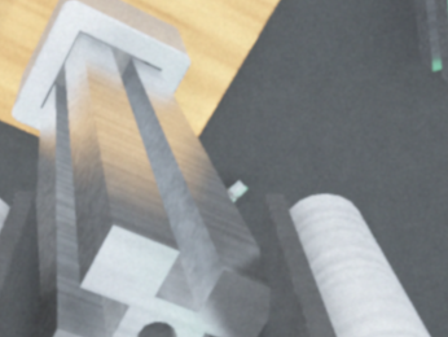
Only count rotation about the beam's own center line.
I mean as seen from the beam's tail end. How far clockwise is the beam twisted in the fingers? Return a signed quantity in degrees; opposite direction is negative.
27
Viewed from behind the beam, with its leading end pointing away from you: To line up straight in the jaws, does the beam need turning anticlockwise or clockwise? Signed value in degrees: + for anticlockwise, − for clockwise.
27
